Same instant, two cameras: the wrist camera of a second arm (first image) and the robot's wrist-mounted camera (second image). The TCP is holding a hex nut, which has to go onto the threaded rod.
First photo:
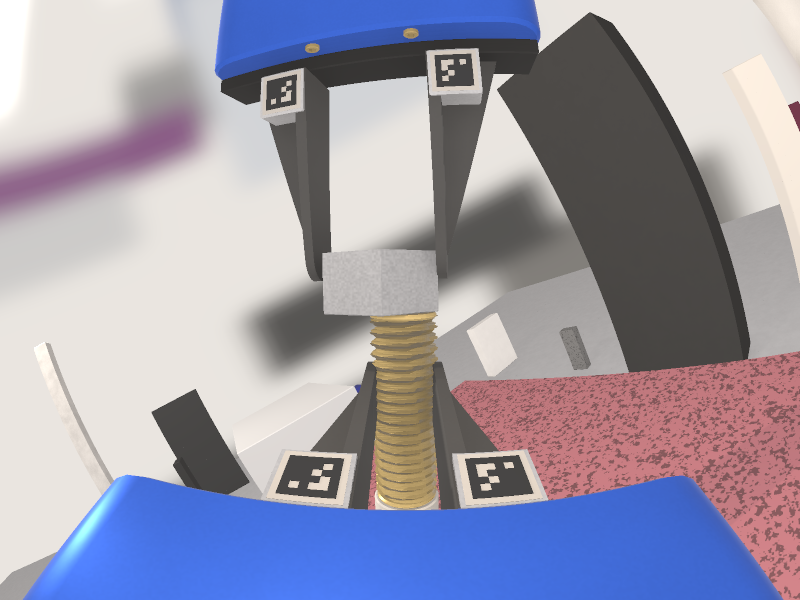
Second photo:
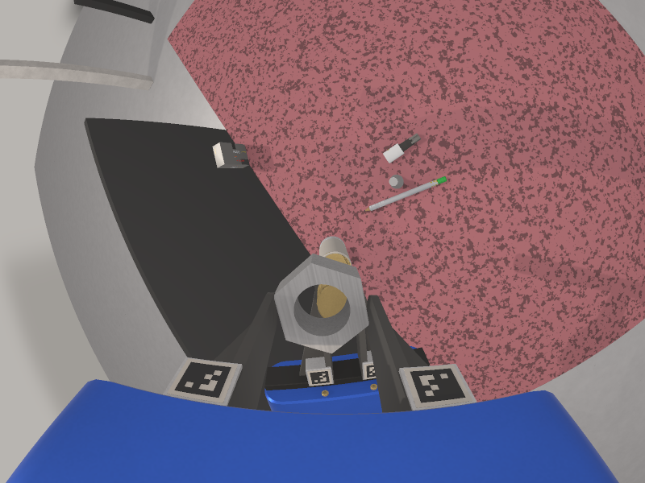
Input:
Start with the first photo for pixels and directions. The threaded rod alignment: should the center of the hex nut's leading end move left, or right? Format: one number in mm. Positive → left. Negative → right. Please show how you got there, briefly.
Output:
Leading end at (380, 310), threaded rod at (403, 312)
Gap along the axis ≈ 0.2 mm
Pushed straight on, it lands at (380, 310)
Its miss has a component of 22.5 px left
Scale that way ≈ 2.83 px/mm
Offset = 22.5 / 2.83 = 8.0 mm
=> -8.0
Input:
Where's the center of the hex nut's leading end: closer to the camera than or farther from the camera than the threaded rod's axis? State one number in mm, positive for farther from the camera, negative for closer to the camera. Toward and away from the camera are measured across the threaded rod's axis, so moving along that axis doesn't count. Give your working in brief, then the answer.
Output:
The first photo: leading end at (380, 310), threaded rod at (403, 312)
The second photo: leading end at (322, 295), threaded rod at (339, 304)
Let g be the gap along the axis, d the offset away from the first photo's camera, and s the offset to the right in the first photo
s ≈ -8.0 mm
In the first photo it looks 0.8 mm out along the axis: 1.0 g + 0.1 d = 0.8
In the second photo it looks -5.5 mm out along the axis: 0.37 g - 0.93 d - 0.02 s = -5.5
Solving: g = 0.2 mm, d = 6.2 mm
=> +6.2
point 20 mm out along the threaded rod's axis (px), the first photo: (402, 254)
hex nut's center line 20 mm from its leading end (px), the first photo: (379, 254)
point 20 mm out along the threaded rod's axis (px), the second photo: (342, 320)
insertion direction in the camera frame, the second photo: [0.01, -0.17, 0.99]
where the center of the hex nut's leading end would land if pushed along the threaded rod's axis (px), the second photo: (322, 295)
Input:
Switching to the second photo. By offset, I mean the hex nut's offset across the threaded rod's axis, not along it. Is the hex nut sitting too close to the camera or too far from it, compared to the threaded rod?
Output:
Too close
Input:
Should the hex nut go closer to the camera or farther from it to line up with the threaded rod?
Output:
Farther
